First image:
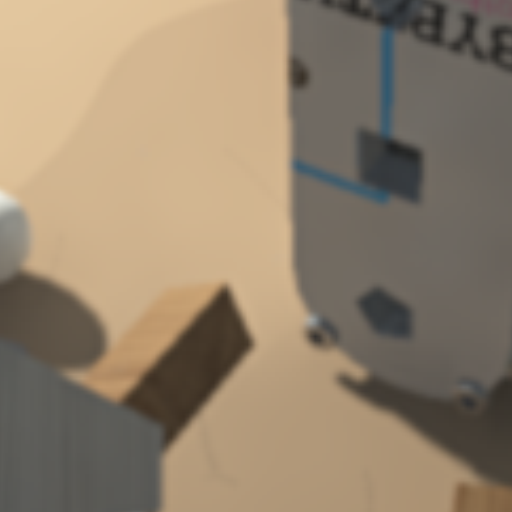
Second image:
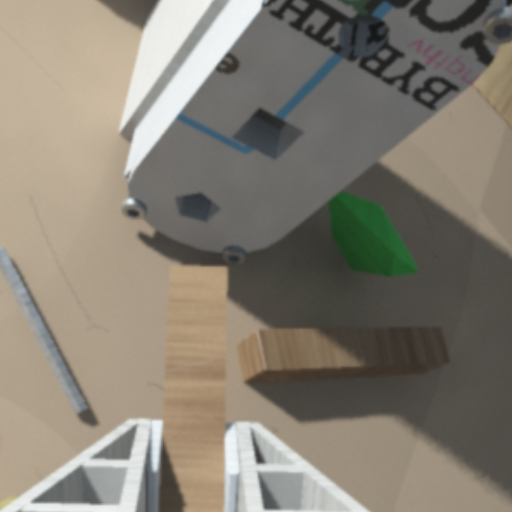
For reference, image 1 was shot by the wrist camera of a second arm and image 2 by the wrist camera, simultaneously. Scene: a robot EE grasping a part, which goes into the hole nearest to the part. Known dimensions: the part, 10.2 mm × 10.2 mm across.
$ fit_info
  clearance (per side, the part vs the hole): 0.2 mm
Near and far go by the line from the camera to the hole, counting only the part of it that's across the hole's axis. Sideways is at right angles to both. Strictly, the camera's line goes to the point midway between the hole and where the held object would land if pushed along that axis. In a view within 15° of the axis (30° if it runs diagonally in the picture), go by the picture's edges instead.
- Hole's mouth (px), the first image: (390, 166)
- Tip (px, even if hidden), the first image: (212, 315)
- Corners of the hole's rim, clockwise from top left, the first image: (358, 126), (423, 150), (421, 206), (358, 181)
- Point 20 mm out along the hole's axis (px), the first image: (319, 248)
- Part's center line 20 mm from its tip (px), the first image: (138, 399)
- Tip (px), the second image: (198, 281)
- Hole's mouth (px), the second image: (267, 134)
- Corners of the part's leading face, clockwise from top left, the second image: (172, 265), (224, 266), (222, 297), (173, 295)
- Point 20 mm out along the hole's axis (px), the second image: (253, 218)
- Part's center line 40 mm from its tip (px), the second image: (192, 483)
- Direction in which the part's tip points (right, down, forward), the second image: [0.03, -0.90, 0.43]
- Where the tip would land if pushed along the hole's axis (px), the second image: (227, 126)
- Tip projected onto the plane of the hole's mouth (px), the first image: (345, 165)
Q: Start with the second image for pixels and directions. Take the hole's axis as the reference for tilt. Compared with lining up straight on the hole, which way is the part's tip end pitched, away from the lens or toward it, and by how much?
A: Away from the lens, 5°
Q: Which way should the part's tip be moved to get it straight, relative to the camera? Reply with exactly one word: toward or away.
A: toward
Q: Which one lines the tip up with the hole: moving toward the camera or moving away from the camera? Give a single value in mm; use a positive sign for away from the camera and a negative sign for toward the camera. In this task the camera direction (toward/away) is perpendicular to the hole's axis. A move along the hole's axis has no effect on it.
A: 0.2
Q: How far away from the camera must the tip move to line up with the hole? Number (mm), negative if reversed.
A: 0.2
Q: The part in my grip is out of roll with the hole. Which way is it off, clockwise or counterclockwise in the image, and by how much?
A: Counterclockwise, by 28°.
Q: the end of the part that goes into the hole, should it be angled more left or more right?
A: right
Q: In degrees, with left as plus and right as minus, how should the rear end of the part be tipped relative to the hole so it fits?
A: +8°
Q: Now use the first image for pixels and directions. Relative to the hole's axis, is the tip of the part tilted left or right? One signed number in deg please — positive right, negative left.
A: 0
